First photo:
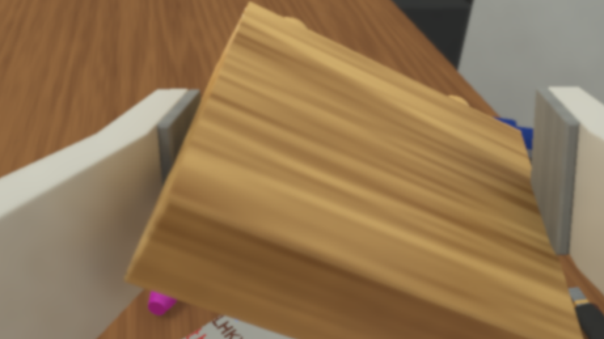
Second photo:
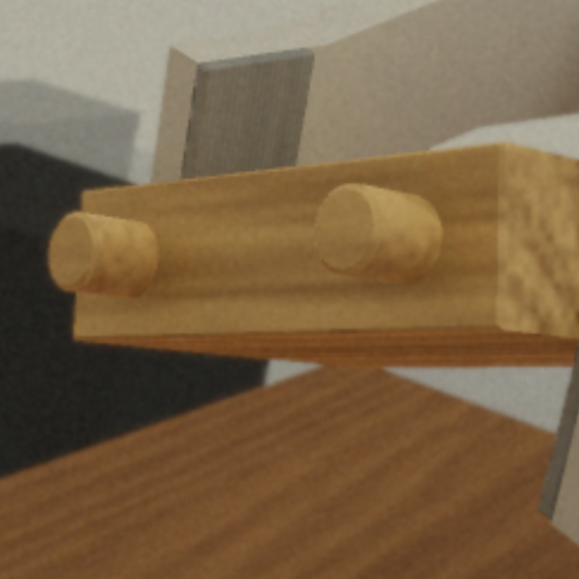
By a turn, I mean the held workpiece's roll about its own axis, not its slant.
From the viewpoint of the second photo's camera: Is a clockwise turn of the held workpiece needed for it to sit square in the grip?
Yes
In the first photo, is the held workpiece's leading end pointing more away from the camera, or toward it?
Away
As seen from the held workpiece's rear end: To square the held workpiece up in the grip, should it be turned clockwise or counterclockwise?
Counterclockwise
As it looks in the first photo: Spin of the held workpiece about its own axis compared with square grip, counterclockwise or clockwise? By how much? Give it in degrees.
29° clockwise
